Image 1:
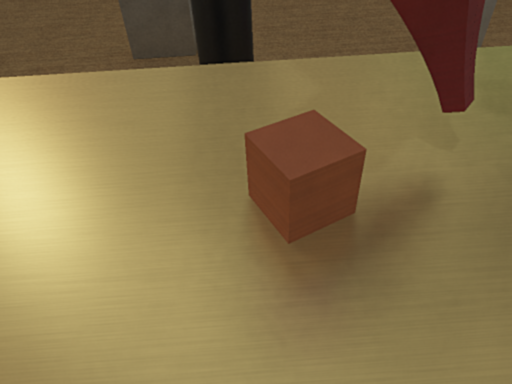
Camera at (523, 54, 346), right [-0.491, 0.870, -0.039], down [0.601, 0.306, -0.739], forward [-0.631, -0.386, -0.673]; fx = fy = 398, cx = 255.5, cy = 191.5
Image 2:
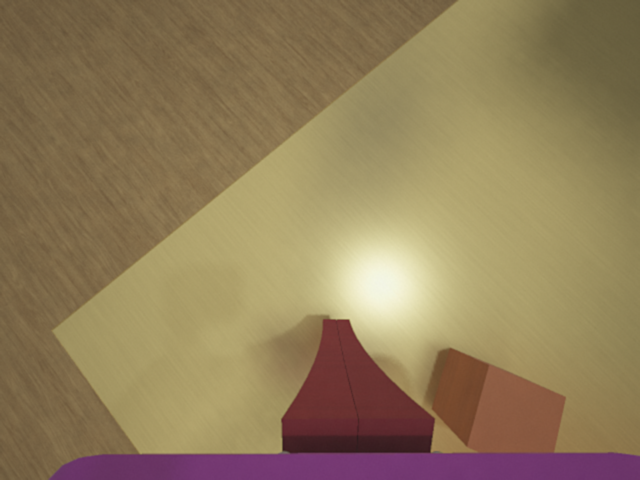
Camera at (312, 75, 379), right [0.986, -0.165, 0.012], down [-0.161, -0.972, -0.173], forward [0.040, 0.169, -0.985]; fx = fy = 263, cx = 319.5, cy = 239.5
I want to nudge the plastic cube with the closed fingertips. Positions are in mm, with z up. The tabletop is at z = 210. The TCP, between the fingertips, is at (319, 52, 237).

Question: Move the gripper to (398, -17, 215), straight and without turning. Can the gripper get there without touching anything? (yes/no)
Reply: no

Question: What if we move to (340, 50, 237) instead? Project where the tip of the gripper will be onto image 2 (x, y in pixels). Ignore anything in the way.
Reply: (377, 325)

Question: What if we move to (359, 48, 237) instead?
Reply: (413, 322)

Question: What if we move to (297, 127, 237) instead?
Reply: (274, 197)
